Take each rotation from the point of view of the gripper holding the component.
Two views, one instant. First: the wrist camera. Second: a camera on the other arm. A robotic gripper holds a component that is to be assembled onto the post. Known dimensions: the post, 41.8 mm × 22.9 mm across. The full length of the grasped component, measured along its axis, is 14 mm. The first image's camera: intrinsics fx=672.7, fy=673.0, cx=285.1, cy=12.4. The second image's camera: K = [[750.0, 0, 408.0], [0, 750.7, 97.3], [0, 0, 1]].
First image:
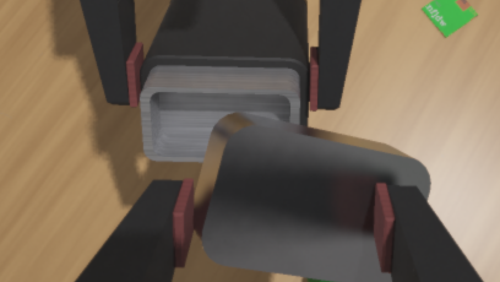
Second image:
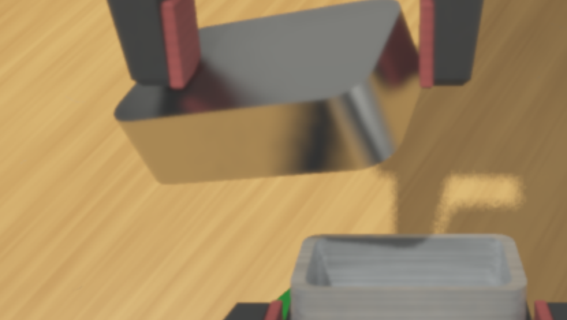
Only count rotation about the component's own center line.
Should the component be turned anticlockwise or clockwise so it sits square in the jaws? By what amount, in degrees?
14 deg anticlockwise

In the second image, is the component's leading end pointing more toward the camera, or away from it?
Away
